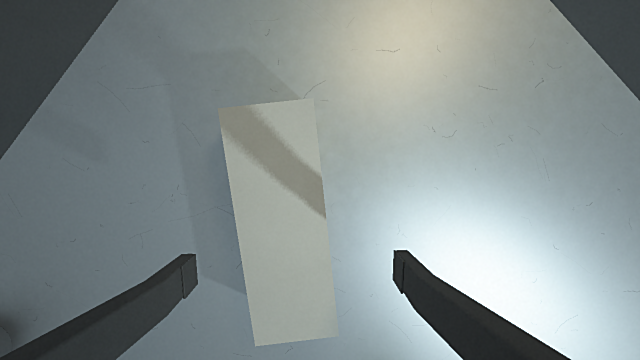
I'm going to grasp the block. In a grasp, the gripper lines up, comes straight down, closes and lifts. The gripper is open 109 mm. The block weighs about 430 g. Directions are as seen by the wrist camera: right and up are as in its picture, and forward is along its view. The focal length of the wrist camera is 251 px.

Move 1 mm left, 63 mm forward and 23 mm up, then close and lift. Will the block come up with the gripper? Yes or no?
Yes
